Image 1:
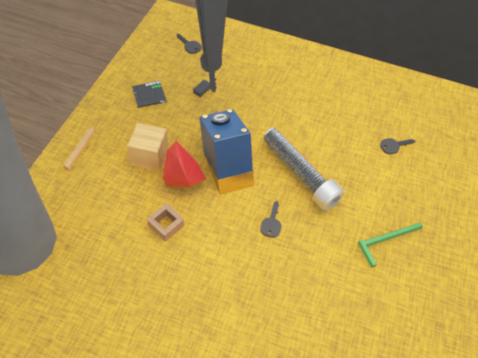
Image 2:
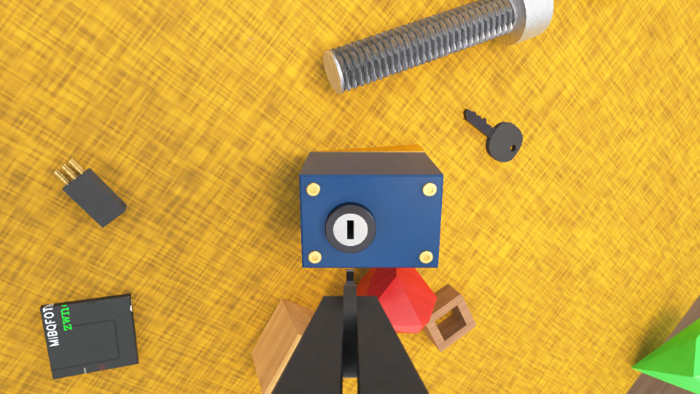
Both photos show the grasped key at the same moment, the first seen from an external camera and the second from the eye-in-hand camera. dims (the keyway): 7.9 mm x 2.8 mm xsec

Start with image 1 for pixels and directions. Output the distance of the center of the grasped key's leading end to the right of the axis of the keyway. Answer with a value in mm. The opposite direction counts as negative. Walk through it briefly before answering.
Tip at (214, 91), keyway at (220, 117)
Gap along the axis ≈ 30.4 mm
Pushed straight in, it lands at (217, 117)
Its miss has a component of 3.2 px to the left
Scale that way ≈ 0.95 px/mm
Offset = 3.2 / 0.95 = 3.4 mm
Answer: -3.4
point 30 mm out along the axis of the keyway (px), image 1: (217, 91)
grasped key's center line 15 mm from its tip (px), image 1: (213, 78)
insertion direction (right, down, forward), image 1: [0.06, 0.80, 0.60]
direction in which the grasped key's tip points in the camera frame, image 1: [0.06, 0.80, 0.60]
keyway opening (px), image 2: (350, 229)
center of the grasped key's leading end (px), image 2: (349, 272)
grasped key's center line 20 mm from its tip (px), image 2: (349, 303)
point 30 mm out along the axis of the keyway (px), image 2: (350, 262)
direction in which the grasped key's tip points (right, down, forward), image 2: [0.00, -0.28, 0.96]
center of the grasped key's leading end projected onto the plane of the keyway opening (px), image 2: (349, 238)
